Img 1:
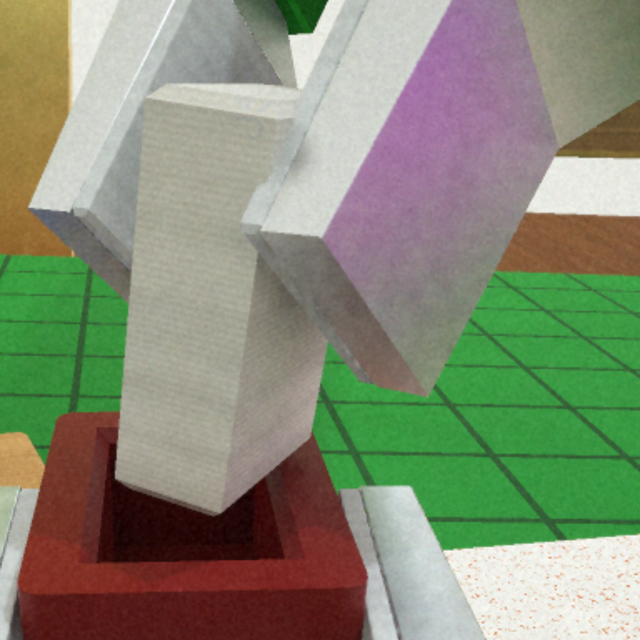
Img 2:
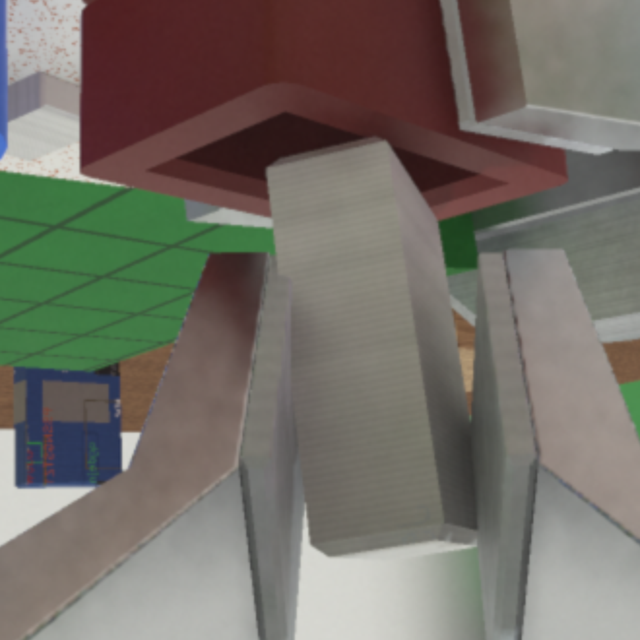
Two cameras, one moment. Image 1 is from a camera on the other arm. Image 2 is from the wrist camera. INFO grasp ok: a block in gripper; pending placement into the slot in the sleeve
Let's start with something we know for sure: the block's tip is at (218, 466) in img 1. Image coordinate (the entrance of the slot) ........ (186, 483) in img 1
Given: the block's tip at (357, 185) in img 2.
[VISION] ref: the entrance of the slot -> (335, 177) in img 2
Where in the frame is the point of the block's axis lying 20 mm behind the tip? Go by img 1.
(249, 243)
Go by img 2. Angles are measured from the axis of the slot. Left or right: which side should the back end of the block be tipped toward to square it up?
Left
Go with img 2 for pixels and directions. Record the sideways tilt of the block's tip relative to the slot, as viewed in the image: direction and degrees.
Left, 5°
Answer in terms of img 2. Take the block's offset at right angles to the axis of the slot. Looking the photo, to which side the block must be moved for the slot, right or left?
Left
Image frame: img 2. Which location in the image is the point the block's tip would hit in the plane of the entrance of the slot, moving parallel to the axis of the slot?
(357, 168)
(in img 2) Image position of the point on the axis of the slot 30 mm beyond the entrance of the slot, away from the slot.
(350, 521)
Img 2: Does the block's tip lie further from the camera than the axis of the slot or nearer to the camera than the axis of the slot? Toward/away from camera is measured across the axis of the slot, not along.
Nearer
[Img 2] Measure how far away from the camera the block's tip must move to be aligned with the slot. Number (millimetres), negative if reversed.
2.2
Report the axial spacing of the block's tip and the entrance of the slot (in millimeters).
1.6
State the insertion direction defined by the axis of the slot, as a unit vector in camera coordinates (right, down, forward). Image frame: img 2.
[-0.05, -0.97, 0.23]
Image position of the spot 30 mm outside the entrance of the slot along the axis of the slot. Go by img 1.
(184, 129)
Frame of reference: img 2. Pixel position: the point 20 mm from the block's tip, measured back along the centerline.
(390, 411)
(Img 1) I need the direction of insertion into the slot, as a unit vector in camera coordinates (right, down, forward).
[0.00, 0.88, 0.48]
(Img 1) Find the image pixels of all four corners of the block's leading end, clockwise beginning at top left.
(130, 488), (222, 426), (295, 447), (213, 516)
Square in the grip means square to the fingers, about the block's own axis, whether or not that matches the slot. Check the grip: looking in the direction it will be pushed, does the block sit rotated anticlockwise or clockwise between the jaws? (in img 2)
It sits rotated anticlockwise between the jaws.
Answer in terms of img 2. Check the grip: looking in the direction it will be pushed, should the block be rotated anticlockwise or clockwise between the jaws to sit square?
It should be rotated clockwise between the jaws.
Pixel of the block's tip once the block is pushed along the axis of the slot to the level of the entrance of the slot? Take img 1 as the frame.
(218, 482)
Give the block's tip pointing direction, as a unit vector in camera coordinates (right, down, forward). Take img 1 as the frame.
[-0.11, 0.87, 0.47]
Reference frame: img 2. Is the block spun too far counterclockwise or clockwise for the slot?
Clockwise
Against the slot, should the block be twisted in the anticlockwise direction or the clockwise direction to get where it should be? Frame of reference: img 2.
anticlockwise
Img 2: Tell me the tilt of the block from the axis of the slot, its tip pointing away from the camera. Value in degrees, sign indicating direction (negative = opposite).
4
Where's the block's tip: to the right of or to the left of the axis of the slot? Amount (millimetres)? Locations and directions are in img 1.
2.9 mm right
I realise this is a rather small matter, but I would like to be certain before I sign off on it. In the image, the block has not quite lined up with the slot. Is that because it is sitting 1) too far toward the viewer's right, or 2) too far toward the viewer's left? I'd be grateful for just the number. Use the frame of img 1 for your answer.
1
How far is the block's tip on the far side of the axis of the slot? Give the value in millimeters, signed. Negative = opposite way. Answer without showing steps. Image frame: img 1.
0.4
